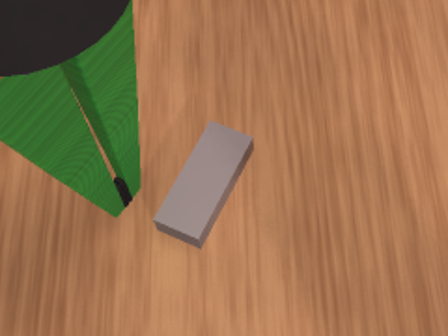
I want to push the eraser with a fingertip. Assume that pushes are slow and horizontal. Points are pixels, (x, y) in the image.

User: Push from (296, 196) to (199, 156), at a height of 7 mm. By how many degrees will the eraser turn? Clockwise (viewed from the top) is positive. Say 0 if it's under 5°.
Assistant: -26
